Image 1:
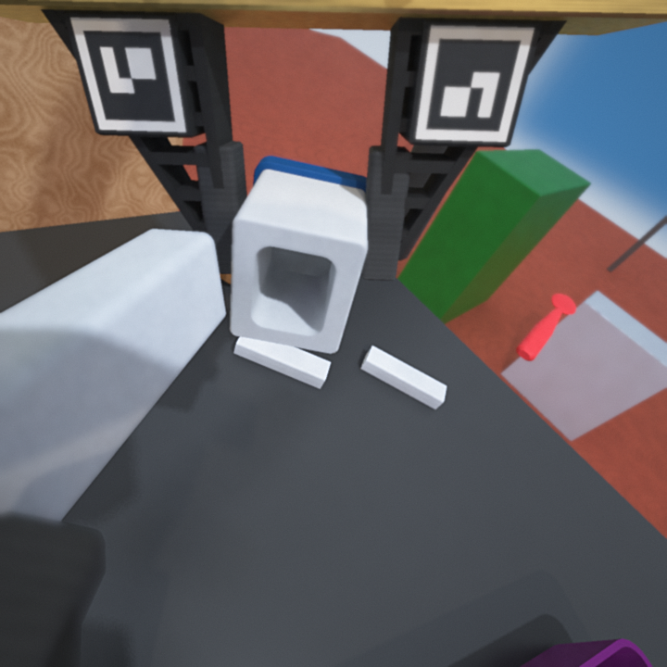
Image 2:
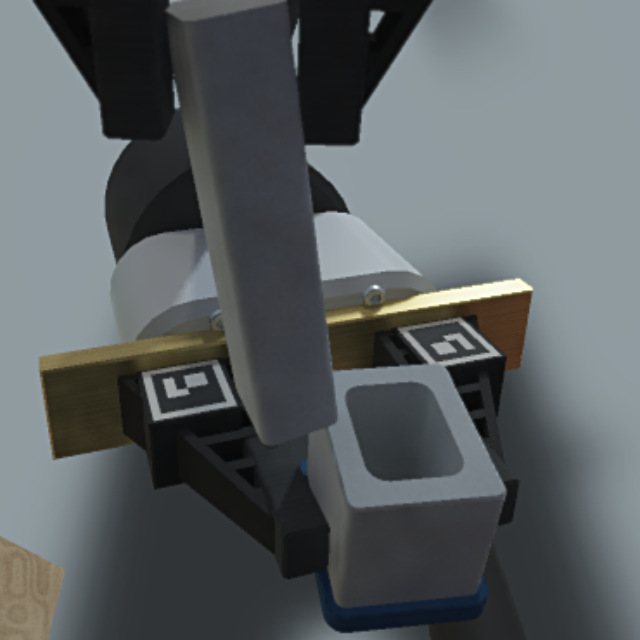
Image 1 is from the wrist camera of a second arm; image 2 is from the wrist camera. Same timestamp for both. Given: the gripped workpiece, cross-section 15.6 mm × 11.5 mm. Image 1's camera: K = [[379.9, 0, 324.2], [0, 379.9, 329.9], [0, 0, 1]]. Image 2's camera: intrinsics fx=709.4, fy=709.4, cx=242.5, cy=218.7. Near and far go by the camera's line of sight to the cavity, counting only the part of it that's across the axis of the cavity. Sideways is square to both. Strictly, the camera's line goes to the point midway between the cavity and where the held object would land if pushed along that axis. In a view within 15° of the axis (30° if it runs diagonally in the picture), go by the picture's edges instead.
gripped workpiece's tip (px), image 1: [187, 276]
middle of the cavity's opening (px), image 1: [291, 294]
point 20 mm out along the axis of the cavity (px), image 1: [271, 376]
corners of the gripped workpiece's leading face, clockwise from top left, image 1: [144, 228], [212, 233], [226, 320], [166, 313]
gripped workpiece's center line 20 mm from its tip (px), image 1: [108, 345]
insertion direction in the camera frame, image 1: [0.07, -0.65, 0.75]
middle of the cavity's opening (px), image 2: [401, 427]
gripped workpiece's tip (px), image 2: [284, 400]
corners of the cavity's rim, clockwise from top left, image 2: [340, 386], [427, 380], [470, 474], [370, 483]
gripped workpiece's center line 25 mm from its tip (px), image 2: [260, 253]
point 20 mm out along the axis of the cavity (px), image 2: [418, 323]
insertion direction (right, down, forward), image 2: [0.00, 0.85, 0.52]
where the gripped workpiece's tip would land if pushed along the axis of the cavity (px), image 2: [283, 422]
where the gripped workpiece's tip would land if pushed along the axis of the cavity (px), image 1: [196, 263]
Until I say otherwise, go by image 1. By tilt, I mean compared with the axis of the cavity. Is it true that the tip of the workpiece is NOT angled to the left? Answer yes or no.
yes
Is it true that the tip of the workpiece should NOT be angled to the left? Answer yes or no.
no
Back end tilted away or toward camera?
toward
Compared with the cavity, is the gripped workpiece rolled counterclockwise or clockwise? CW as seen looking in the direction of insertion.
counterclockwise
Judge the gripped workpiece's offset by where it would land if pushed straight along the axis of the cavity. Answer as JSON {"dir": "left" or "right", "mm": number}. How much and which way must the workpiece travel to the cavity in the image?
{"dir": "right", "mm": 17.4}
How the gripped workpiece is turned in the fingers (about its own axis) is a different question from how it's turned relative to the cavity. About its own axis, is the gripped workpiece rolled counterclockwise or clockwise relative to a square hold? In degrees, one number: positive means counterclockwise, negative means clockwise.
21
